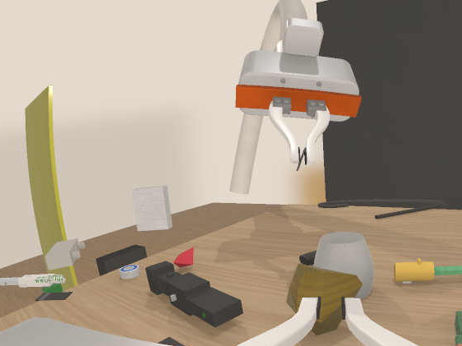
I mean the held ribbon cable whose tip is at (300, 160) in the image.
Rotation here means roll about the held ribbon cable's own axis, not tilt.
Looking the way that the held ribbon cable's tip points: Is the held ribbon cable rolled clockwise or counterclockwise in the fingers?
Counterclockwise
